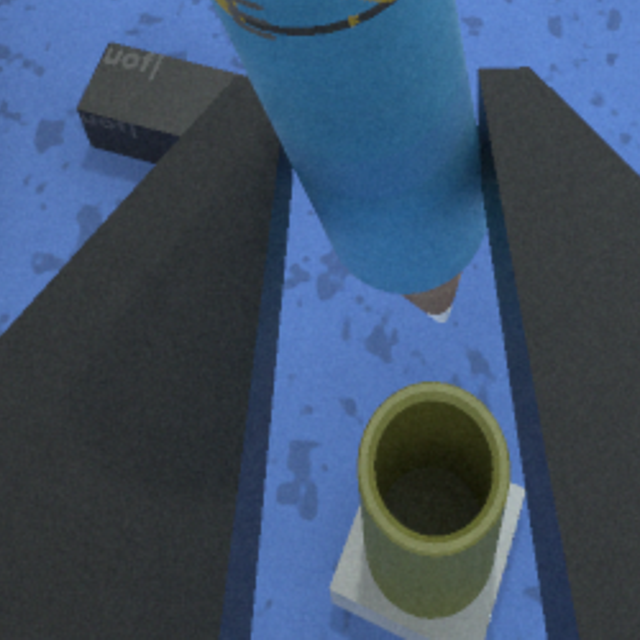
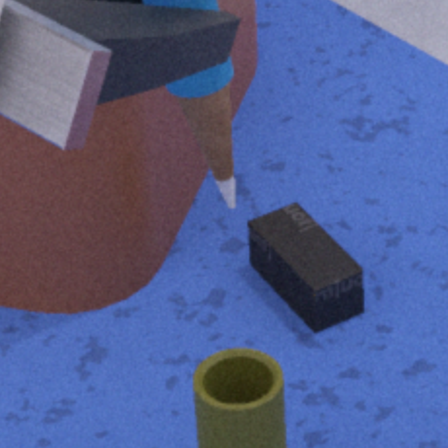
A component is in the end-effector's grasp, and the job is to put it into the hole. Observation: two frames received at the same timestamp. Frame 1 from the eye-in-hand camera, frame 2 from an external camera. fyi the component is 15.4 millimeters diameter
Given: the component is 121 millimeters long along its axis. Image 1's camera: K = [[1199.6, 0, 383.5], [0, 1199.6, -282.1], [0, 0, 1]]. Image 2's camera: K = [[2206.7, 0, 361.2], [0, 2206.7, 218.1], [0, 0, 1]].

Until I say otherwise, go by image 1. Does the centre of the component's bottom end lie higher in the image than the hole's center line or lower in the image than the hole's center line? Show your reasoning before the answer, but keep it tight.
Bottom at [441, 315], hole at [433, 464]
Gap along the axis ≈ 52.9 mm
Pushed straight in, it lands at [434, 454]
Its miss has a component of 9.9 px toward the top of the picture
Scale that way ≈ 7.76 px/mm
Offset = 9.9 / 7.76 = 1.3 mm
Answer: Higher

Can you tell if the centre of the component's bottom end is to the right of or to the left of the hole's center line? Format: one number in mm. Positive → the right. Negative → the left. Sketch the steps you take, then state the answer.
Bottom at [441, 315], hole at [433, 464]
Gap along the axis ≈ 52.9 mm
Pushed straight in, it lands at [434, 454]
Its miss has a component of 1.2 px to the right
Scale that way ≈ 6.83 px/mm
Offset = 1.2 / 6.83 = 0.2 mm
Answer: 0.2

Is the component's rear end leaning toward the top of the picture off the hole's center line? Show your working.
Bottom at [441, 315]
50 mm back along its center line: [389, 152]
If it were straight, that would be at [453, 97]
The difference has a component of 52.3 px toward the bottom of the picture
At about 10.79 px/mm, that's 52.3 / 10.79 = 4.8 mm
Its rear end leans asin(4.8 / 50) = 6° that way, so its bottom points toward the top of the picture
Answer: No

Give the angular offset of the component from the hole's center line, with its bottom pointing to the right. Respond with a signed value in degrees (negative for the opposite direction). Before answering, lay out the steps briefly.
Bottom at [441, 315]
50 mm back along its center line: [389, 152]
If it were straight, that would be at [453, 97]
The difference has a component of 64.6 px to the left
At about 11.56 px/mm, that's 64.6 / 11.56 = 5.6 mm
Its rear end leans asin(5.6 / 50) = 6° that way, so its bottom points to the right
Answer: 6
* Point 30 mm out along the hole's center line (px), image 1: [437, 394]
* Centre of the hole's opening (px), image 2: [238, 377]
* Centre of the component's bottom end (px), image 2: [231, 206]
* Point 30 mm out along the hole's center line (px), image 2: [232, 284]
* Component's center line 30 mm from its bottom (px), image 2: [205, 102]
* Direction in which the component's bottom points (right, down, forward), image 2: [0.16, 0.77, 0.62]
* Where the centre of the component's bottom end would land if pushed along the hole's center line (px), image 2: [242, 374]

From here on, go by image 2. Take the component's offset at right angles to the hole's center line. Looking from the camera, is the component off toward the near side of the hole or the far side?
Far side

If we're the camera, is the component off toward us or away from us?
away from us
